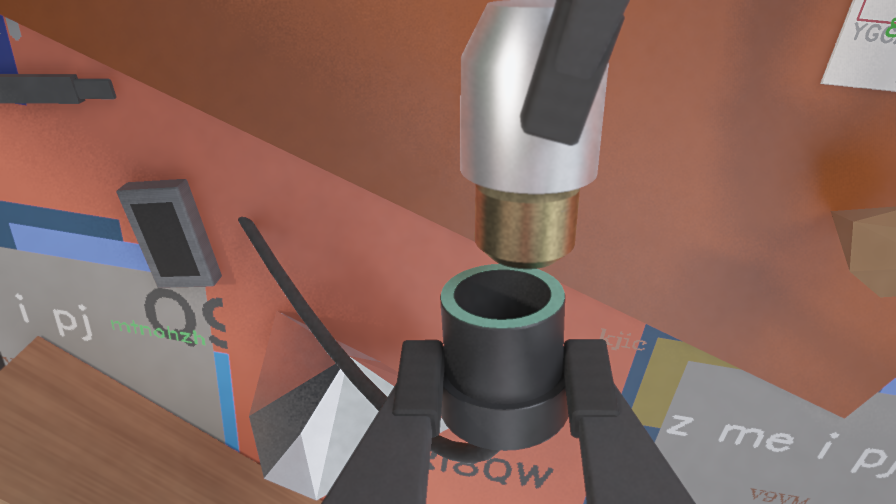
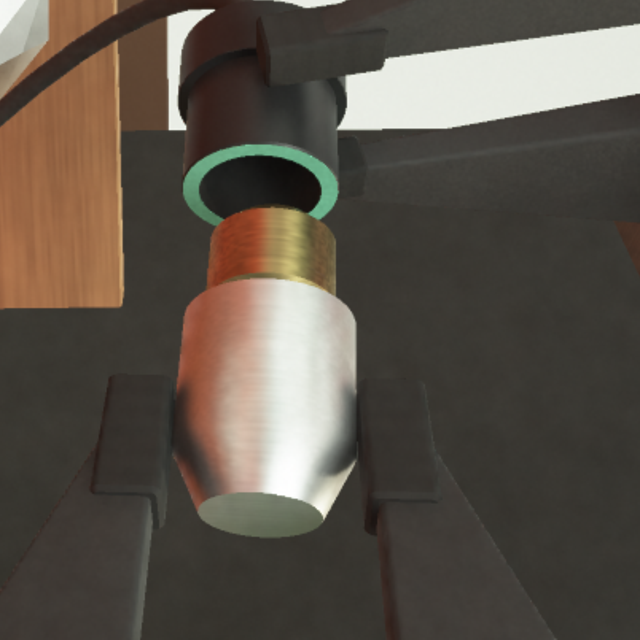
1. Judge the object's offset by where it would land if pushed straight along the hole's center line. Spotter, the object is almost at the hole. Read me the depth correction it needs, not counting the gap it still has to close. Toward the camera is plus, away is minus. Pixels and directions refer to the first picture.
-1.8 mm

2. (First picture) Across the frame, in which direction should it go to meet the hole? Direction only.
left

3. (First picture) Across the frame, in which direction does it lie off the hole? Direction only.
right

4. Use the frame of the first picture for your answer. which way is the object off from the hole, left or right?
right

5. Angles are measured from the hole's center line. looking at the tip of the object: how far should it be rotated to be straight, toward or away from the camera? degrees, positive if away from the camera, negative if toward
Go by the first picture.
+2°

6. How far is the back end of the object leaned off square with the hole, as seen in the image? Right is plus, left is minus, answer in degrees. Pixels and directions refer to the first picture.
3°

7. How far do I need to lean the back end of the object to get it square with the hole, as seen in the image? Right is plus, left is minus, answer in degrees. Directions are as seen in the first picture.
-3°
